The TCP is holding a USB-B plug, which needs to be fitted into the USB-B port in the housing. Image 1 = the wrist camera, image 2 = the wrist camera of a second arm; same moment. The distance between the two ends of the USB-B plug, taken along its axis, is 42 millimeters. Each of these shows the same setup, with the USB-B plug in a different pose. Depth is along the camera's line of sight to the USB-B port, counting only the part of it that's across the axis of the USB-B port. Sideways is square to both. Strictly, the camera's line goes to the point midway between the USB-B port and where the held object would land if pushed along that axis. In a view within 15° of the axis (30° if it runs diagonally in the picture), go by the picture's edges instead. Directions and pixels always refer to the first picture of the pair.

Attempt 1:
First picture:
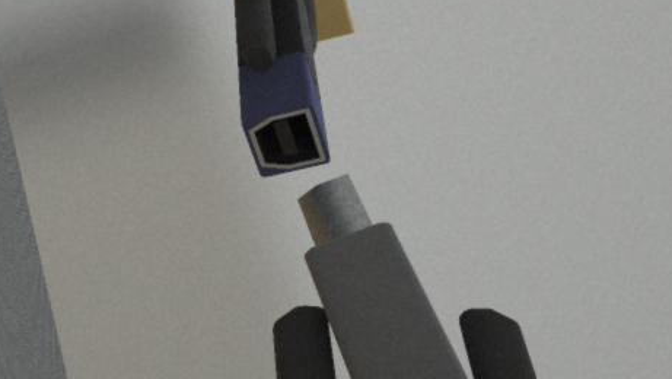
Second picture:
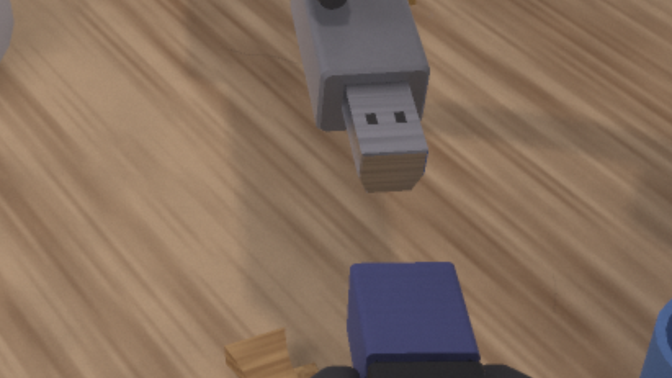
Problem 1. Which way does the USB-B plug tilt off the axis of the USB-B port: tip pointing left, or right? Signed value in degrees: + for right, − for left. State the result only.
-11
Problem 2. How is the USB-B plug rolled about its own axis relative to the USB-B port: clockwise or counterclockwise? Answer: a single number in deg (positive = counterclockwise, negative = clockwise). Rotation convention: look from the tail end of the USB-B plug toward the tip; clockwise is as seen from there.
1
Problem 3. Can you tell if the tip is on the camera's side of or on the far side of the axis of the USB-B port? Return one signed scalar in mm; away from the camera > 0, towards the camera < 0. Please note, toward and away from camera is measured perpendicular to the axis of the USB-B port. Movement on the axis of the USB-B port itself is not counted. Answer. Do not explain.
-2
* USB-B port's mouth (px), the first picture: x=286, y=141
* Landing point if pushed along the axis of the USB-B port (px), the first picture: x=316, y=126

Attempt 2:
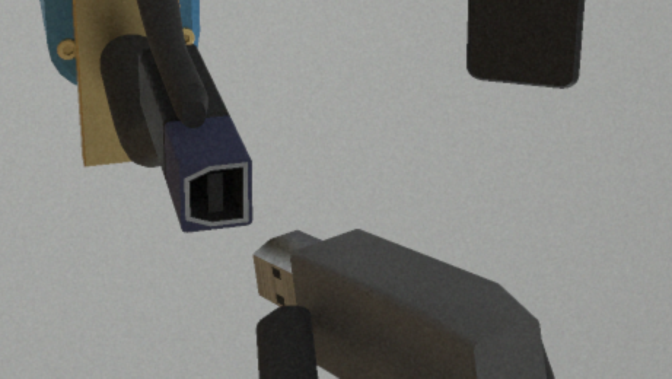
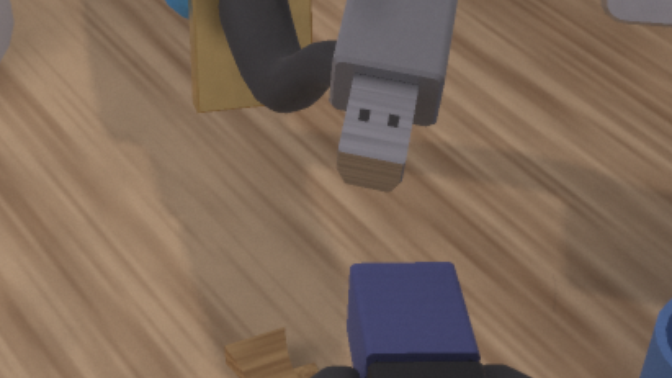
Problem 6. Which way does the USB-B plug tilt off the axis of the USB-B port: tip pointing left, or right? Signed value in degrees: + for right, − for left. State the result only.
-23
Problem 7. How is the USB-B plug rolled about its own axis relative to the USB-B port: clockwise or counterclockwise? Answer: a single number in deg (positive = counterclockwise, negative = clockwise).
2
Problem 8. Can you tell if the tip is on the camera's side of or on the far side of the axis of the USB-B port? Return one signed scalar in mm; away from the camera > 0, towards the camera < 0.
3
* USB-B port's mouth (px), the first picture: x=216, y=195
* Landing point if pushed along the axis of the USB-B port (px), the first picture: x=248, y=200
